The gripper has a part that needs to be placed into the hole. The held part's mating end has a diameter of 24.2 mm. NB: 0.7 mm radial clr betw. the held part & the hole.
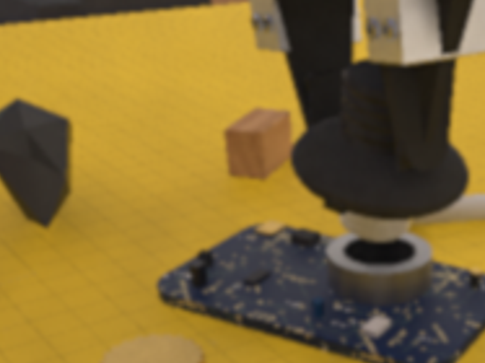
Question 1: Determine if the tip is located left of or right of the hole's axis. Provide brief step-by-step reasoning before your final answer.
Tip at [374, 222], hole at [379, 250]
Gap along the axis ≈ 9.8 mm
Pushed straight in, it lands at [374, 249]
Its miss has a component of 5.2 px left
Scale that way ≈ 2.9 px/mm
Offset = 5.2 / 2.9 = 1.8 mm
So: left

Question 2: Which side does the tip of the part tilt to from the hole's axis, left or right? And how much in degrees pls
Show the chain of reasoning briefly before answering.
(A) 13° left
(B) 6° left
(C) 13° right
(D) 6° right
Tip at [374, 222]
30 mm back along its center line: [384, 139]
If it were straight, that would be at [374, 133]
The difference has a component of 10.1 px right
At about 3.16 px/mm, that's 10.1 / 3.16 = 3.2 mm
Its top leans asin(3.2 / 30) = 6° that way, so its tip points left
So: B

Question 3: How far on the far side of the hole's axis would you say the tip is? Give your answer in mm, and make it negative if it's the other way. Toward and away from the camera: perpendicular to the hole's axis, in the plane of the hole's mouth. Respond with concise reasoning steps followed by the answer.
Tip at [374, 222], hole at [379, 250]
Gap along the axis ≈ 9.8 mm
Pushed straight in, it lands at [374, 249]
Its miss has a component of 1.1 px away from the camera
Scale that way ≈ 1.21 px/mm
Offset = 1.1 / 1.21 = 0.9 mm
So: 0.9

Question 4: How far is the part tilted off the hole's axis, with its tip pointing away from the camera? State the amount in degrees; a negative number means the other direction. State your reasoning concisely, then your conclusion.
If it were straight, the part would be seen about 67° from end-on
It's seen about 60° from end-on
Its top leans 67 - 60 = 7° towards the camera, so its tip points away from the camera
So: 7

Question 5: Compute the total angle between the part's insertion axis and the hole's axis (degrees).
10°
